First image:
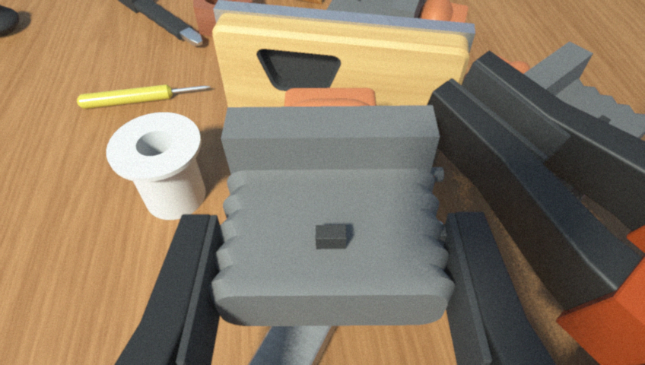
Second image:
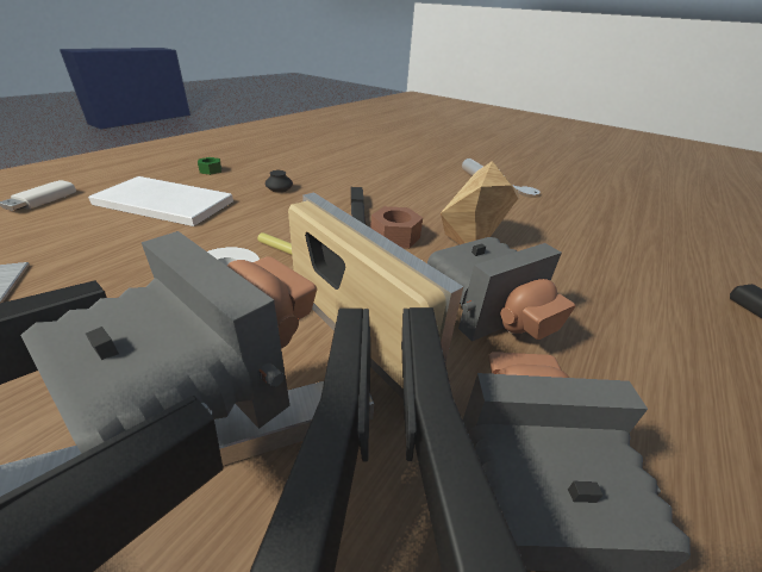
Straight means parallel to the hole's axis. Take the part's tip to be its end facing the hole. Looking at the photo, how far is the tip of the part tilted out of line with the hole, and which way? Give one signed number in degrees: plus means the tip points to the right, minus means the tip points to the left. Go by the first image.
-8°
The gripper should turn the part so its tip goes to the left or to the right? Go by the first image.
So the tip goes to the right.
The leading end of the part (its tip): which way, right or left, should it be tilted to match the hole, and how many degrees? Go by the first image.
Right, 8°
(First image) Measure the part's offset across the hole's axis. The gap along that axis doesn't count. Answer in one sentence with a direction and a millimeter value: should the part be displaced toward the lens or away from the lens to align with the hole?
It should be displaced 8 mm away from the lens.
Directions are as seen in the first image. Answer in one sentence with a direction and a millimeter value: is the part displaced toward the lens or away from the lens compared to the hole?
It is displaced 8 mm toward the lens.
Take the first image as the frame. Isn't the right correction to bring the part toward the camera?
No
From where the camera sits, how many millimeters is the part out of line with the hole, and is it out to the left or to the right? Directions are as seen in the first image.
13 mm, to the right
